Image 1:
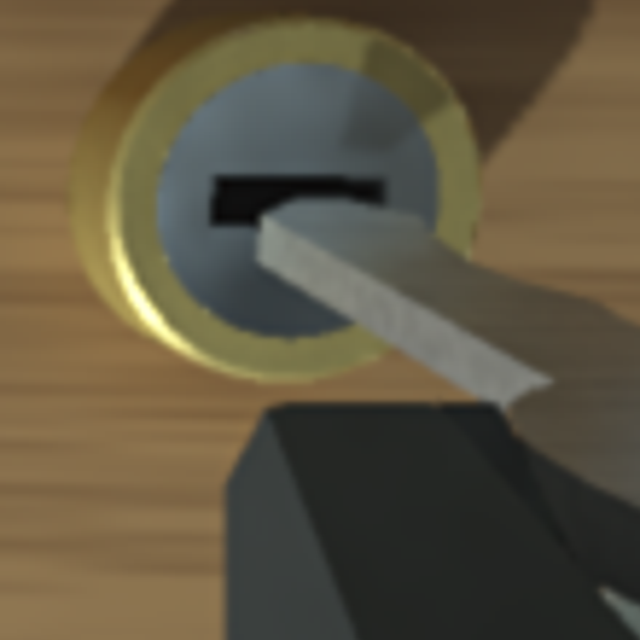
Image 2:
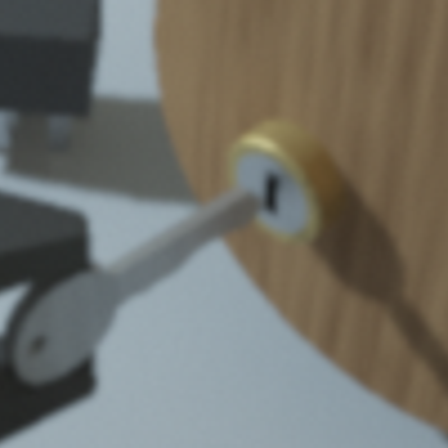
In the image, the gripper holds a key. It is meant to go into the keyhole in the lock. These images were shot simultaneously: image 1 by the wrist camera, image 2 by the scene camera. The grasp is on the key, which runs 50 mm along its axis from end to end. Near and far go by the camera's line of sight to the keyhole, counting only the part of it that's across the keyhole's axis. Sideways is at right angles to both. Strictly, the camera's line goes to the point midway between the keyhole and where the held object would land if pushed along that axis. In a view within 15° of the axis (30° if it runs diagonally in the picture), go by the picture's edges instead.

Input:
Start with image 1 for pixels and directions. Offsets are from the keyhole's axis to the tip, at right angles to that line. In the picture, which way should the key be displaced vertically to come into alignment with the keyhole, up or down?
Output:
Up
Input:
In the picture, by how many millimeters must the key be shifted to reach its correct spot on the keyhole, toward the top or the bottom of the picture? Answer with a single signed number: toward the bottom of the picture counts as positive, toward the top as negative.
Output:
-0.7 mm
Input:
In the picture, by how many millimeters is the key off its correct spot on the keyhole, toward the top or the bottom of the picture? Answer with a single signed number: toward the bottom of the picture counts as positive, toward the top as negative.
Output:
+0.7 mm
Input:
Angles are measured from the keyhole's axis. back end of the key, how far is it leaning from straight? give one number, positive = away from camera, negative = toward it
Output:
+4°
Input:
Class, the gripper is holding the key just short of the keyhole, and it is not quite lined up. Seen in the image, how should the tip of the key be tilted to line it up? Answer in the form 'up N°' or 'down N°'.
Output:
down 6°
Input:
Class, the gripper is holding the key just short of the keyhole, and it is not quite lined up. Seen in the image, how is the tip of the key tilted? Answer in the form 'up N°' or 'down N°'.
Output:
up 6°
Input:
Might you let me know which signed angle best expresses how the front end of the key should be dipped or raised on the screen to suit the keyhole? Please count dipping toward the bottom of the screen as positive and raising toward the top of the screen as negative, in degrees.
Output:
+6°
